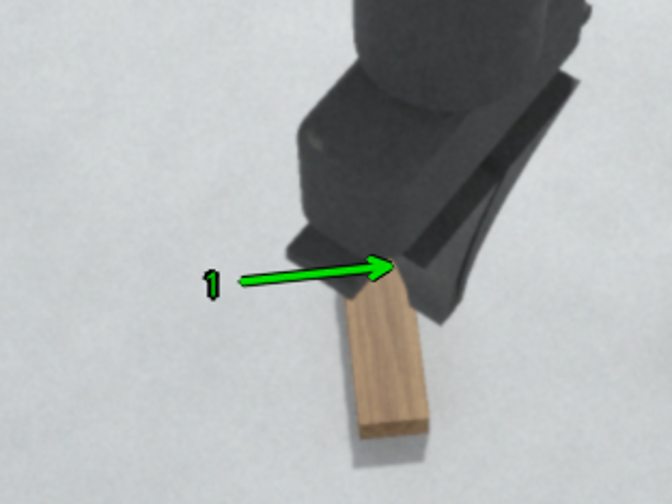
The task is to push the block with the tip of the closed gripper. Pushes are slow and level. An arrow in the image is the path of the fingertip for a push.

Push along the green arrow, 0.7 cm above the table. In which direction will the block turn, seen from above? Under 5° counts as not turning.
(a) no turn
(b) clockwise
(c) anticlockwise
b
